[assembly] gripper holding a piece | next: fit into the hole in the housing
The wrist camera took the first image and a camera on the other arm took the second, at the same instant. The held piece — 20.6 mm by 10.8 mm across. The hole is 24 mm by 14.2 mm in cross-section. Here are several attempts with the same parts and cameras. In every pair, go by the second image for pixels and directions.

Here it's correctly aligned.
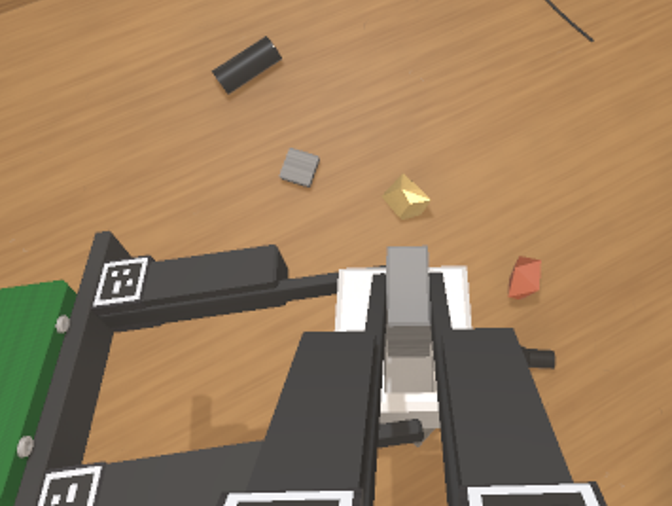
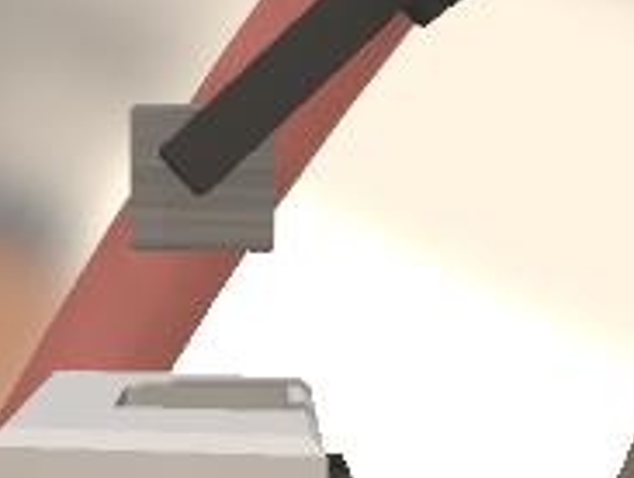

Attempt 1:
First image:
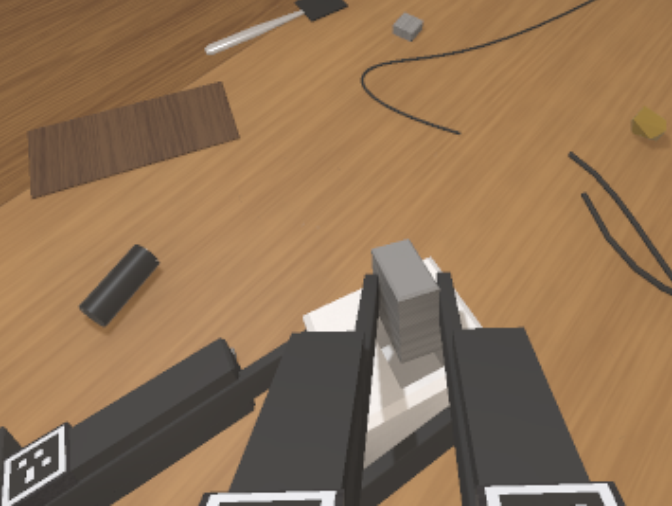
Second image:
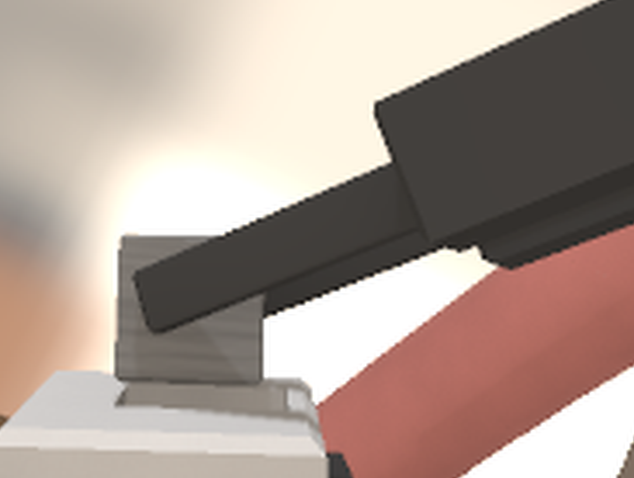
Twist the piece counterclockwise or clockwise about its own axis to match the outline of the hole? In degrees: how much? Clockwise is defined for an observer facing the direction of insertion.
2° counterclockwise
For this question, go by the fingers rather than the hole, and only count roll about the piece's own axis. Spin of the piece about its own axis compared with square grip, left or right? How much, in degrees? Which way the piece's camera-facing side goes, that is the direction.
21° right
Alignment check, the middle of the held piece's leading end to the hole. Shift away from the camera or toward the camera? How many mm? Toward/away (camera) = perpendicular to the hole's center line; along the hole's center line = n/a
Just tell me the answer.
0.9 mm toward
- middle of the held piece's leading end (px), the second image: (190, 382)

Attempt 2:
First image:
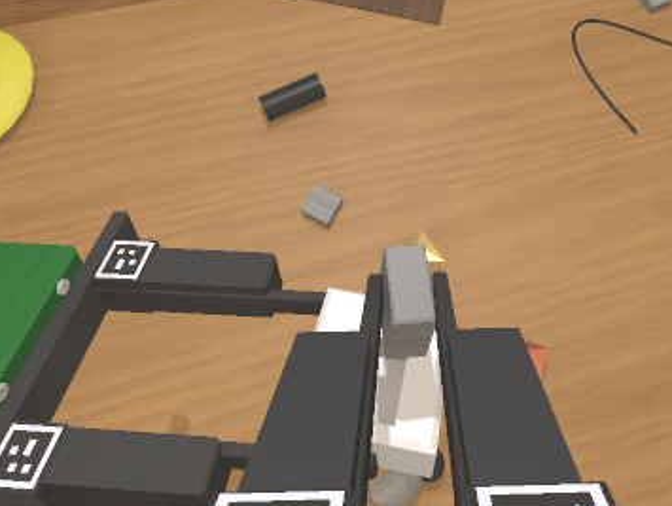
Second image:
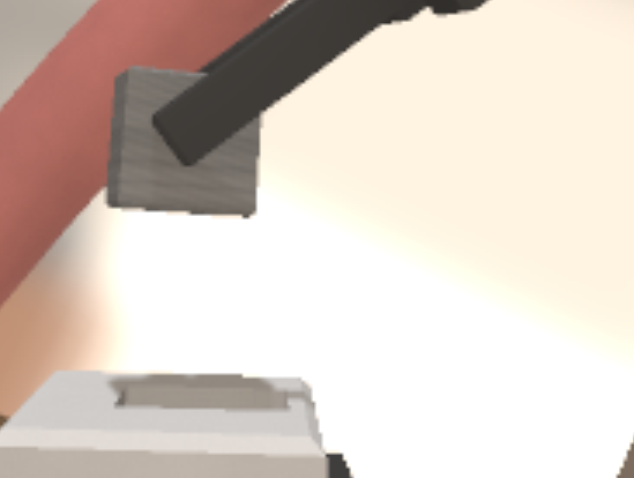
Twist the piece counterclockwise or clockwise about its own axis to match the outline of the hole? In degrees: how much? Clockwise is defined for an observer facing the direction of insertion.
18° clockwise
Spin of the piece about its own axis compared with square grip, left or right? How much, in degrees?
7° right
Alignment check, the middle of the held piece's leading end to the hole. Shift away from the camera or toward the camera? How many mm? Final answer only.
4.7 mm toward
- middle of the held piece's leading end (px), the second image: (178, 212)
